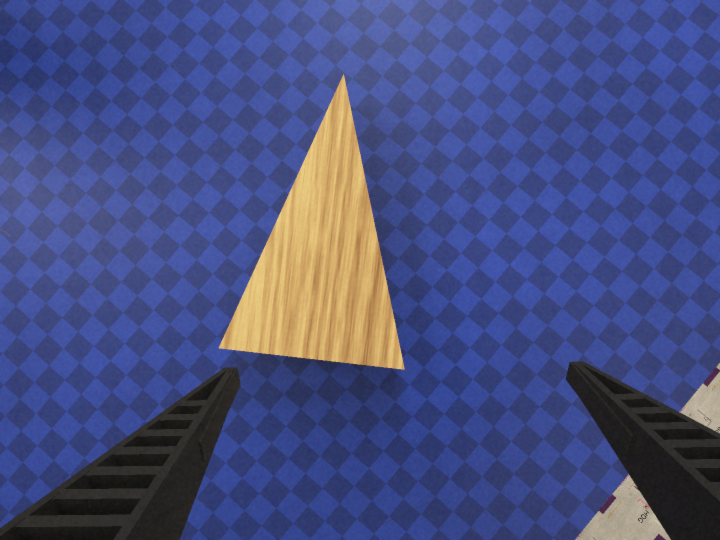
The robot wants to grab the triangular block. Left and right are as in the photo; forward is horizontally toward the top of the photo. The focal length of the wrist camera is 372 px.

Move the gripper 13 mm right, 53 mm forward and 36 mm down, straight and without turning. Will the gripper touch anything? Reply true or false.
true

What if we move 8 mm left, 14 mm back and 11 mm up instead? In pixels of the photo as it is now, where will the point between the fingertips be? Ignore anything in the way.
[377, 433]

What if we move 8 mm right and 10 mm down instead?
[423, 366]

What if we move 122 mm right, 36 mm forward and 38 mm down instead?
[692, 263]

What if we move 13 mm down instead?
[398, 364]

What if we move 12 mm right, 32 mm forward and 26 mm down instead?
[426, 273]

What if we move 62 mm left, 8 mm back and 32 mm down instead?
[237, 373]

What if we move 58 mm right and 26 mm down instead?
[549, 357]

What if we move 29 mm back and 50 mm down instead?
[391, 413]
